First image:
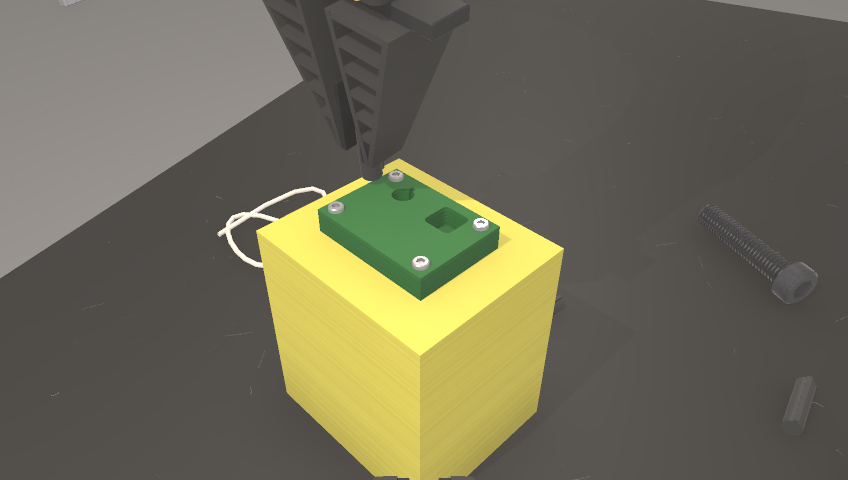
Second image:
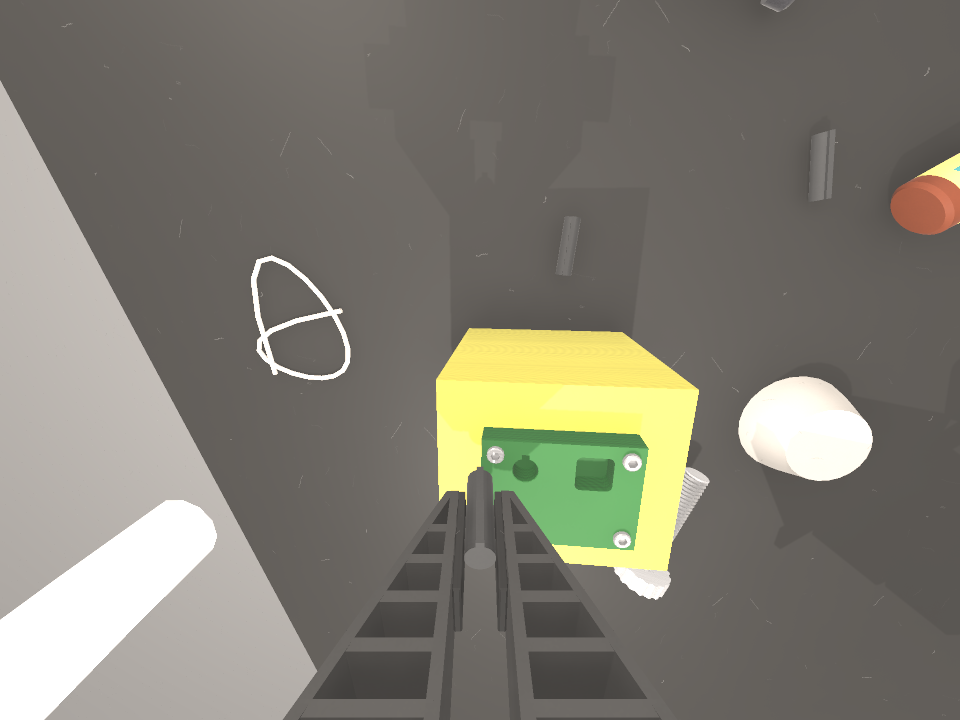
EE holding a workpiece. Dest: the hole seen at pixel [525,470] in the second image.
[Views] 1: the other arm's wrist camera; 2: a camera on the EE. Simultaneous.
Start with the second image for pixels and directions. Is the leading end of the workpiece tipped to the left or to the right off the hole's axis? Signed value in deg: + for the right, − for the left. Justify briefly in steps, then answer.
Leading end at (479, 479)
30 mm back along its center line: (479, 547)
If it were straight, that would be at (470, 536)
The difference has a component of 9.8 px to the right
At about 3.27 px/mm, that's 9.8 / 3.27 = 3.0 mm
Its rear end leans asin(3.0 / 30) = 6° that way, so its leading end points to the left
Final answer: -6
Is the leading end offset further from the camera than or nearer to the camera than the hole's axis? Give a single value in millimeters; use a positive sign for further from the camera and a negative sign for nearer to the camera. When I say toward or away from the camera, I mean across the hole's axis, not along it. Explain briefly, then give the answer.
The second image: leading end at (479, 479), hole at (525, 470)
The first image: leading end at (372, 173), hole at (403, 194)
Let g be the gap along the axis, d the offset away from the second image's camera, and s the offset to the right in the second image
s ≈ -17.0 mm
In the second image it looks 3.2 mm out along the axis: 0.53 g + 0.84 d + 0.09 s = 3.2
In the first image it looks 9.2 mm out along the axis: 0.82 g - 0.37 d - 0.43 s = 9.2
Solving: g = 3.8 mm, d = 3.3 mm
Final answer: 3.3
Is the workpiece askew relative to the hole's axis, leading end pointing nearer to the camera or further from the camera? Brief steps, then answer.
Leading end at (479, 479)
30 mm back along its center line: (479, 547)
If it were straight, that would be at (470, 536)
The difference has a component of 11.0 px further from the camera
At about 2.7 px/mm, that's 11.0 / 2.7 = 4.1 mm
Its rear end leans asin(4.1 / 30) = 8° that way, so its leading end points nearer to the camera
Final answer: Nearer
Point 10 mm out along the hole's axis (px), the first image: (402, 174)
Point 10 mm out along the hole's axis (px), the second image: (525, 486)
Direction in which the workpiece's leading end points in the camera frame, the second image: [0.00, -0.41, 0.91]
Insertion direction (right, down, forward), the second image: [0.10, -0.27, 0.96]
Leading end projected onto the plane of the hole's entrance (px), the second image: (480, 473)
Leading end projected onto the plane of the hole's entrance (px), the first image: (372, 180)
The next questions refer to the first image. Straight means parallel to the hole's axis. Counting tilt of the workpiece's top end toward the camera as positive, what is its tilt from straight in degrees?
9°
